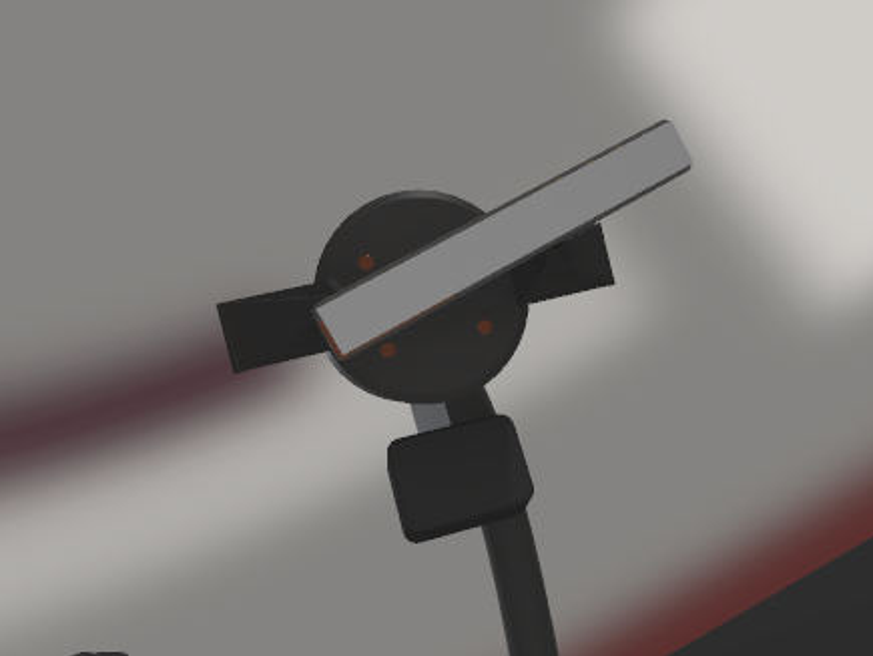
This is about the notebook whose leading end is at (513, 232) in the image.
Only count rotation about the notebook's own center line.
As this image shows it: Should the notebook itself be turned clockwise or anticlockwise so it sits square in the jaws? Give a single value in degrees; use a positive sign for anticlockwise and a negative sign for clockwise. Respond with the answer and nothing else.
-16

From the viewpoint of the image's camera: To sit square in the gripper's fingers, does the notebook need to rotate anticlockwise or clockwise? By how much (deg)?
Clockwise, 16 degrees

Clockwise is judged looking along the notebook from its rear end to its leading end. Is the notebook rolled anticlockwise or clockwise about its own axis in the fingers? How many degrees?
Clockwise, 16 degrees
